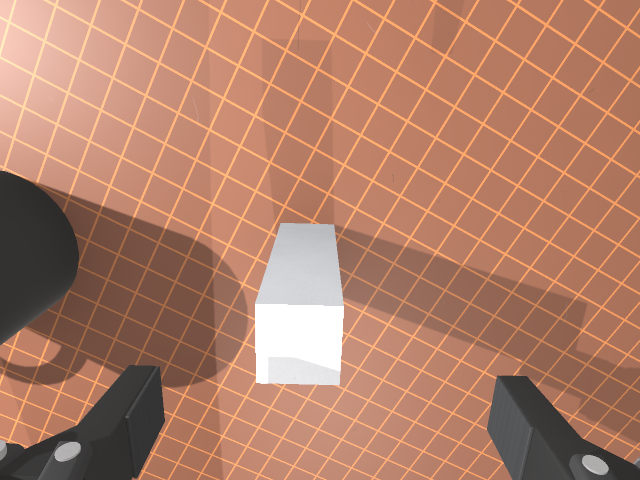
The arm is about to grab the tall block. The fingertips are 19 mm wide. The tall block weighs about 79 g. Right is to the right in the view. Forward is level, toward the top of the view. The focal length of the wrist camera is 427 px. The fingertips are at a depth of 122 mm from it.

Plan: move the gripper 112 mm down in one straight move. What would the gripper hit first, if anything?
The tall block

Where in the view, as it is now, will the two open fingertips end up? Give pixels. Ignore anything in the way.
(235, 257) and (411, 262)

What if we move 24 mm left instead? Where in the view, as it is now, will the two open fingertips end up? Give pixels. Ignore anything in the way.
(77, 394) and (406, 402)

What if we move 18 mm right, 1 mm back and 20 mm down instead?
(239, 356) and (521, 363)

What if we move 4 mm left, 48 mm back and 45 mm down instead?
(203, 421) and (427, 427)
